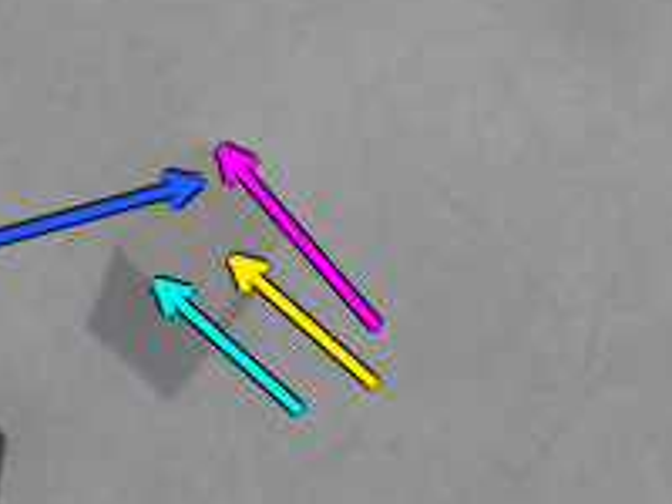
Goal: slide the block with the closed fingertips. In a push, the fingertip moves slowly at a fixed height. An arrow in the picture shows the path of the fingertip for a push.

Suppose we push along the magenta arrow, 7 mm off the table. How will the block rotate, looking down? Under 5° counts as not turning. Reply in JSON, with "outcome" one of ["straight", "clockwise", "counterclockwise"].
{"outcome": "counterclockwise"}
